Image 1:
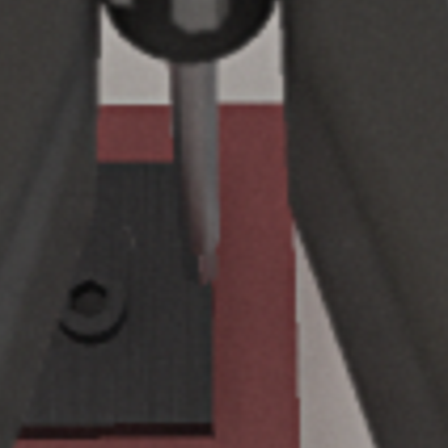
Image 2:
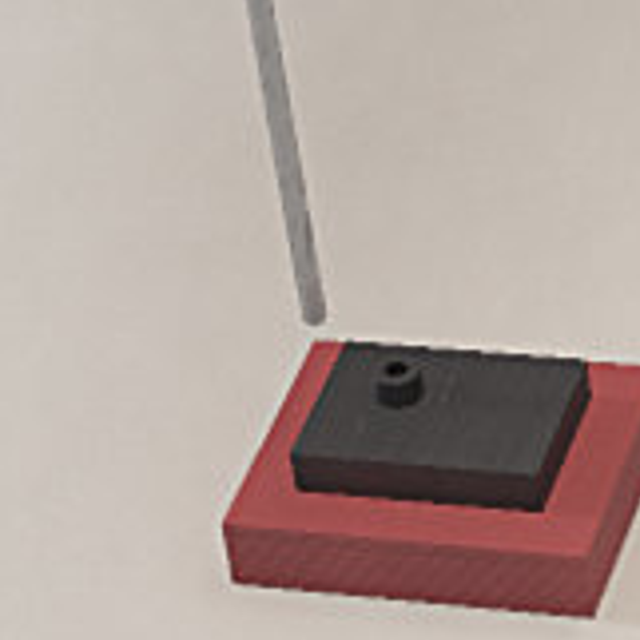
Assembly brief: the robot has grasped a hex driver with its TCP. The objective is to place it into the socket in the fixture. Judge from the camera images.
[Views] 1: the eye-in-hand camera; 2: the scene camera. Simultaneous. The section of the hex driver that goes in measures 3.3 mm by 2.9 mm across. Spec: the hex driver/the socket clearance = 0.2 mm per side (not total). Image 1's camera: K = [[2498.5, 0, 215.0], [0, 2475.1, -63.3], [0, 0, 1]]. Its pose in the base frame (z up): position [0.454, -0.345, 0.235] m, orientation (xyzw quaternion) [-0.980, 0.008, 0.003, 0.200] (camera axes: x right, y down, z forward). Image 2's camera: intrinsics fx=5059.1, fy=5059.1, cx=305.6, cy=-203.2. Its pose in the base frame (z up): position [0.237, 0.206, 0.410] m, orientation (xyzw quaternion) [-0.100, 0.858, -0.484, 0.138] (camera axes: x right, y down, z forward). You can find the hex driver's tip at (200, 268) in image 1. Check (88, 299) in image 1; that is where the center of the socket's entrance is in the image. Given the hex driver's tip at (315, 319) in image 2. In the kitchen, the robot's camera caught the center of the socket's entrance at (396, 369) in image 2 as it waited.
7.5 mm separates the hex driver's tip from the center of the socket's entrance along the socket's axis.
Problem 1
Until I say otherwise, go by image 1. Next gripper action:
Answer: Move the hex driver 10 mm to the left and 1 mm toward the bottom of the picture. Then guide it straight in.
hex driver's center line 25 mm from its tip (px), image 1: (196, 181)
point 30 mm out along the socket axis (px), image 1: (67, 199)
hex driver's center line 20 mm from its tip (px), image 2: (293, 193)
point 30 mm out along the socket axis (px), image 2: (365, 179)
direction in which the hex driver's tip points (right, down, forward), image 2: [0.14, 0.86, 0.49]
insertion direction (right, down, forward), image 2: [0.14, 0.86, 0.49]
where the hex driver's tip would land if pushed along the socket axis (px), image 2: (323, 365)
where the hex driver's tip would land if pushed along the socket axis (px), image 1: (201, 291)
